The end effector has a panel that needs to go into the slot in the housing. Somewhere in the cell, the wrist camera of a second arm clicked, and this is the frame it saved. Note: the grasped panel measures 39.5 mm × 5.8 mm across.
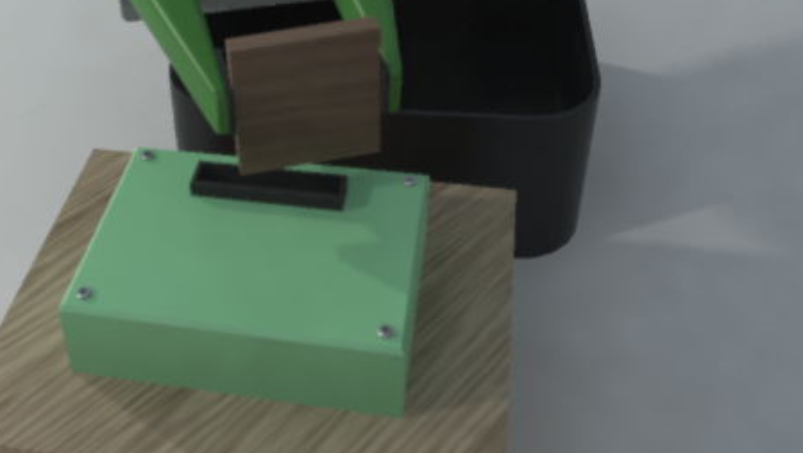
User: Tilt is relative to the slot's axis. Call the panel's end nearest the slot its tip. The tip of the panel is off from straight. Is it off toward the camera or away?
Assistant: away
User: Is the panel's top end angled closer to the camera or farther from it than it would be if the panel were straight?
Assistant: It's angled closer to the camera.
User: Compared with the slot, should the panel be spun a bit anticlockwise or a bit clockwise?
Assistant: clockwise
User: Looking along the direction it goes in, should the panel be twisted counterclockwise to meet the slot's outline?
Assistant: No.
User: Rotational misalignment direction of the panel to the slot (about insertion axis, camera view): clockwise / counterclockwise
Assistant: counterclockwise
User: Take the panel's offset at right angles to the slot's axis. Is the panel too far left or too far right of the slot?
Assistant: right
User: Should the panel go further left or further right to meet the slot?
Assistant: left
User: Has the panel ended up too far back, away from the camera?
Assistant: No
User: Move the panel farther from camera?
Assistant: Yes
